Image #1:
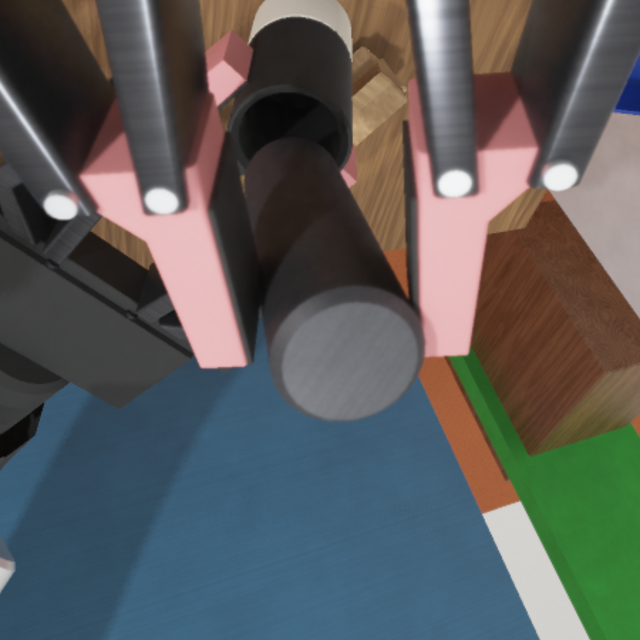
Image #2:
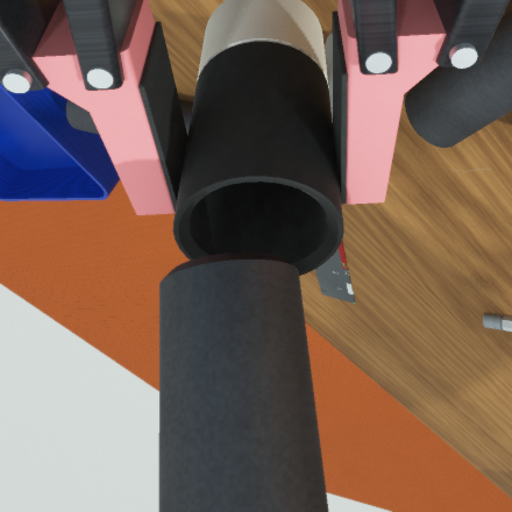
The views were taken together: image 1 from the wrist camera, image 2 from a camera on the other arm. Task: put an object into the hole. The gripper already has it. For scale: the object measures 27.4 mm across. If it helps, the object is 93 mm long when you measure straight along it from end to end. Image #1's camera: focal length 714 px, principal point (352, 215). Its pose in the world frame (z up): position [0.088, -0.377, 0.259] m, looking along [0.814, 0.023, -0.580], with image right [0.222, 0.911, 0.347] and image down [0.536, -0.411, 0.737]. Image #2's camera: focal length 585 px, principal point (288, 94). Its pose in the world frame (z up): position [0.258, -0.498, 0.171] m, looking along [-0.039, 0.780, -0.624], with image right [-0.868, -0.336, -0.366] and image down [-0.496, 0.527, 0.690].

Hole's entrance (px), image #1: (289, 141)
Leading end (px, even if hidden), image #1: (291, 181)
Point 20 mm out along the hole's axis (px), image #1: (285, 181)
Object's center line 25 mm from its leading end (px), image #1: (302, 213)
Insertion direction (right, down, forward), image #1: [-0.01, -0.62, 0.78]
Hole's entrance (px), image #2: (258, 235)
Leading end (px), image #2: (229, 270)
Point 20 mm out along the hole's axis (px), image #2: (256, 321)
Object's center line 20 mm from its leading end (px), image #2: (236, 381)
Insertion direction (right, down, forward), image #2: [-0.02, -0.64, 0.77]
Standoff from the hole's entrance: 11.0 mm
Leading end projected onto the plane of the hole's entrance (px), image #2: (232, 225)
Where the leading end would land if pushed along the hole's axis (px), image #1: (293, 159)
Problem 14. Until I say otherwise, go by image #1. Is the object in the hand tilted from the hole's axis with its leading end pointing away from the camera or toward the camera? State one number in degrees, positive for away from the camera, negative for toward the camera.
17
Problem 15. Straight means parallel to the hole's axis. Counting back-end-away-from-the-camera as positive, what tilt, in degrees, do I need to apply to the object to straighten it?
17 degrees
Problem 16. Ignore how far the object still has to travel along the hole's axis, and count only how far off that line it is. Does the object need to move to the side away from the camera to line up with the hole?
No
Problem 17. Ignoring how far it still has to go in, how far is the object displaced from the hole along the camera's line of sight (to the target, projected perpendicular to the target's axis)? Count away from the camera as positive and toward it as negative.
+6.2 mm
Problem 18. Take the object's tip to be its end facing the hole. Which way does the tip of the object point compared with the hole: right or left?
Left
